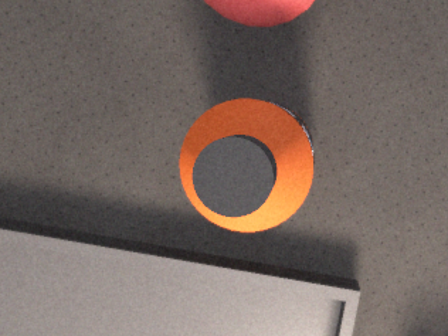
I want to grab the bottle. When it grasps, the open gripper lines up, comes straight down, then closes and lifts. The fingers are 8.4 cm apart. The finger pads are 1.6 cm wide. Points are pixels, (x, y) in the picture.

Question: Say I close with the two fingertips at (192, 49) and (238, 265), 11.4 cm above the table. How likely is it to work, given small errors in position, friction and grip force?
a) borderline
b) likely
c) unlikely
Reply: a
